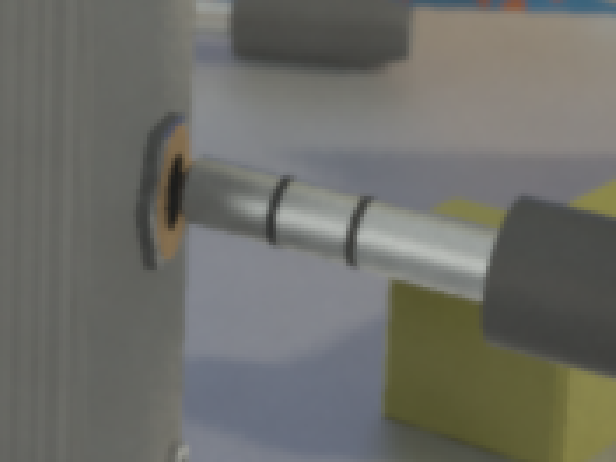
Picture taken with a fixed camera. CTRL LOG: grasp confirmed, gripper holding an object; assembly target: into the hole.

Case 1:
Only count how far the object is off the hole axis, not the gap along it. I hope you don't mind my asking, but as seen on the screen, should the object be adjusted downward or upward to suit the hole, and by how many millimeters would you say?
Downward, 0.6 mm
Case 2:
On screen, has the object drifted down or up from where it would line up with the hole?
Up
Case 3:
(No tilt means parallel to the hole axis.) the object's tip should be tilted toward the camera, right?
yes
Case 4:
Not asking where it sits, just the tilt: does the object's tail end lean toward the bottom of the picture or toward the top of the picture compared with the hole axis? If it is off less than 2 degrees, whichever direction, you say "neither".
Down
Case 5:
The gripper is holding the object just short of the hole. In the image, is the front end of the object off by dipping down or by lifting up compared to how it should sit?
up
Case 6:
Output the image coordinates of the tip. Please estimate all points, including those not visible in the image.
(188, 186)
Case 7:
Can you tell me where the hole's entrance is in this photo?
(174, 191)
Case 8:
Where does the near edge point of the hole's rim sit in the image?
(165, 190)
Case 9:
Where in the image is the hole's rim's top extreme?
(178, 152)
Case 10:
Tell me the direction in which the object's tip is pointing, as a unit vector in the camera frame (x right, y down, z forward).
[-0.86, -0.19, 0.47]
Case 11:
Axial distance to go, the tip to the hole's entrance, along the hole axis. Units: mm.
1.5 mm
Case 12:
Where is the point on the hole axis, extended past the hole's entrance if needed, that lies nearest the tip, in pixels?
(190, 193)
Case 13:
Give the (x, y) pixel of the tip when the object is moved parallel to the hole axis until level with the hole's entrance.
(172, 184)
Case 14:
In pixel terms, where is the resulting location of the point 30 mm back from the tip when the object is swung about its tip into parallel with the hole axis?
(525, 226)
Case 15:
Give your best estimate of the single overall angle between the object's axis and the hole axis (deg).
12 degrees
